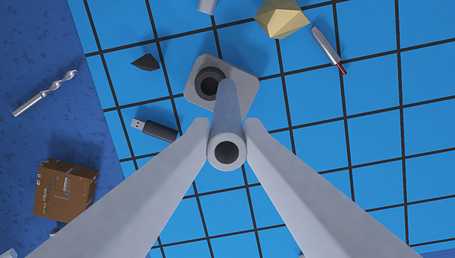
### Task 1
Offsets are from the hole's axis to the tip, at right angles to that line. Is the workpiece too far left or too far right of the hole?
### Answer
right
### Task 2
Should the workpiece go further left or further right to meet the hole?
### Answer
left
